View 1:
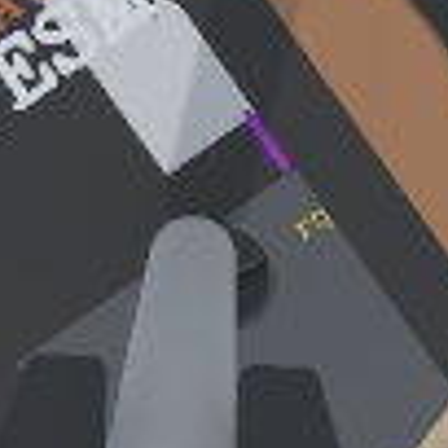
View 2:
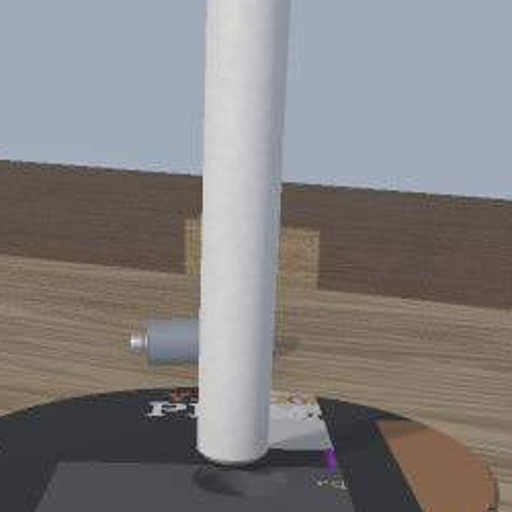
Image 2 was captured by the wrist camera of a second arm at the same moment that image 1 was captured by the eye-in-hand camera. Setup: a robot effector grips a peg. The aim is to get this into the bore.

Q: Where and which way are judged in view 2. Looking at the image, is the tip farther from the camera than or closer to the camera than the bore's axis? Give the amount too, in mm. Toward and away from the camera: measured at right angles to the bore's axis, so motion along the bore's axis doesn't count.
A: farther, 2.4 mm
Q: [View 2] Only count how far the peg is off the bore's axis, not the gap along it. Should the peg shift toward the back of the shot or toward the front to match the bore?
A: Toward the front
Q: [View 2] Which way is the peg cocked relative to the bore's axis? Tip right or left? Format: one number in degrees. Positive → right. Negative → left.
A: 0
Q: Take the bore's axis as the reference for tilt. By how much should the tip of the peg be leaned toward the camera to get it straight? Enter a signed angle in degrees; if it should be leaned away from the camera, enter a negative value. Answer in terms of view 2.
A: 2°
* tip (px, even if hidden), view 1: (192, 257)
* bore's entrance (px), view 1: (220, 276)
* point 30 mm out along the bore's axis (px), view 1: (203, 369)
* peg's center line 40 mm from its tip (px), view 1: (176, 410)
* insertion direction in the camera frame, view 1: [0.05, -0.11, 0.99]
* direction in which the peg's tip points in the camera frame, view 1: [0.02, -0.14, 0.99]
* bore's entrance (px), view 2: (239, 478)
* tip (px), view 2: (232, 453)
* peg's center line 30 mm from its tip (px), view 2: (246, 71)
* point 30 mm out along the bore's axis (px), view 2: (253, 90)
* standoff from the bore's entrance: 1.4 mm
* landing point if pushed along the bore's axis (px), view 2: (231, 468)
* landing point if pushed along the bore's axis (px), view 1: (193, 254)
